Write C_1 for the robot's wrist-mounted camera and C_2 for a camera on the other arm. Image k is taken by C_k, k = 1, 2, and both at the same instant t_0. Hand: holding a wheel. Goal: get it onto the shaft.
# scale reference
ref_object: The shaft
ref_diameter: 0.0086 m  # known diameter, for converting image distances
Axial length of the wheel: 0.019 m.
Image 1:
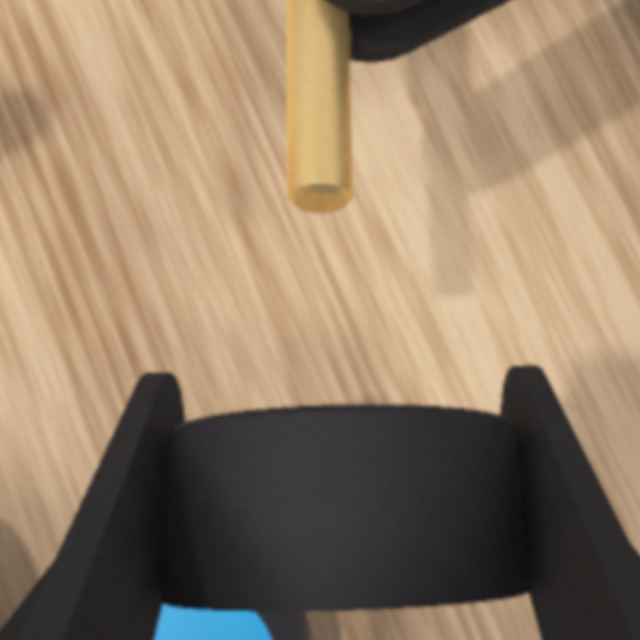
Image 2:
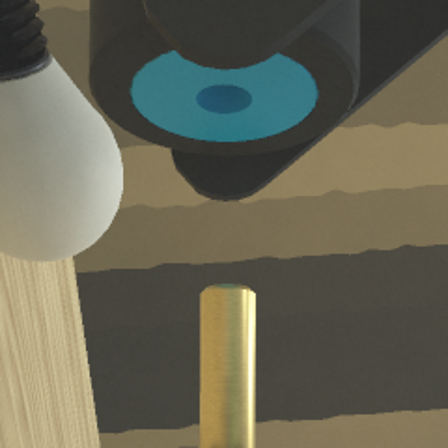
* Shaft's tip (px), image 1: (320, 203)
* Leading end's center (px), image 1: (343, 429)
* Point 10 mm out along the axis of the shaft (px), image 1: (321, 276)
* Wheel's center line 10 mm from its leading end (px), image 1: (345, 513)
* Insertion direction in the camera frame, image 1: [-0.03, -0.97, 0.24]
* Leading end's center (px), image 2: (224, 99)
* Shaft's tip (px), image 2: (227, 289)
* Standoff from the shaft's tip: 29 mm
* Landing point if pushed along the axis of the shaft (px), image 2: (223, 285)
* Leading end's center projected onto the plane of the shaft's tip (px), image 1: (339, 205)

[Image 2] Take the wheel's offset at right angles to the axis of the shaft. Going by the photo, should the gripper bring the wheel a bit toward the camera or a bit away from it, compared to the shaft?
A bit away from the camera, 3 mm.

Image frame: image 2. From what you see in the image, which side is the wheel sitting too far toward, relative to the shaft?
The left

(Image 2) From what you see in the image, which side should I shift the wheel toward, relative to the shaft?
The right

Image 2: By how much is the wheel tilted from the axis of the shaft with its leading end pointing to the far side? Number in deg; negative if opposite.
0
